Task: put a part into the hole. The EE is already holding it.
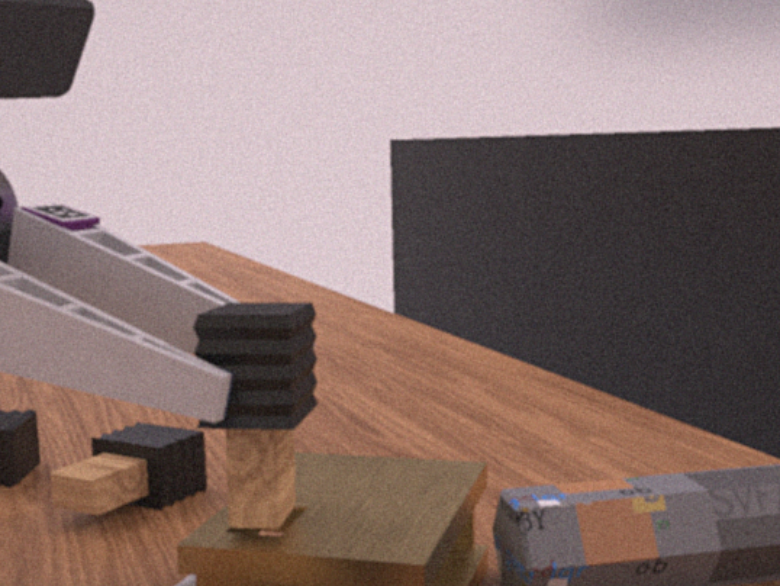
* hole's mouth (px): [268, 519]
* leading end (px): [263, 516]
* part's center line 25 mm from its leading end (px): [260, 420]
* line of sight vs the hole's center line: 71°
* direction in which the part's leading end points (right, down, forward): [0.01, 0.99, 0.14]
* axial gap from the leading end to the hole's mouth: 1.3 mm
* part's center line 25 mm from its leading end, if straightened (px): [258, 421]
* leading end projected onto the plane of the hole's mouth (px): [263, 521]
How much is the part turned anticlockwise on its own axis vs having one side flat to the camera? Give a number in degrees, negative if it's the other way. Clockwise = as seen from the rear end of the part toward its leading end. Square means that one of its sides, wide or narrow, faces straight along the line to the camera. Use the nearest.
-13
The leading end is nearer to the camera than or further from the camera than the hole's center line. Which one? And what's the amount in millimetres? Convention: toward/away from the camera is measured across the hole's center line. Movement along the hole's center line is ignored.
nearer, 1.5 mm
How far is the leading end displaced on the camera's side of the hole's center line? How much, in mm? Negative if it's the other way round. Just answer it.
1.5
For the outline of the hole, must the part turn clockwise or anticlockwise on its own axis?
clockwise
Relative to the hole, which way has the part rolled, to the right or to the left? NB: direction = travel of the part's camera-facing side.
right
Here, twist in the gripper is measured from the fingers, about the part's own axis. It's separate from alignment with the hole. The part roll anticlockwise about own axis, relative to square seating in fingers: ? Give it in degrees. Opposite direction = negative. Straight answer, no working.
18
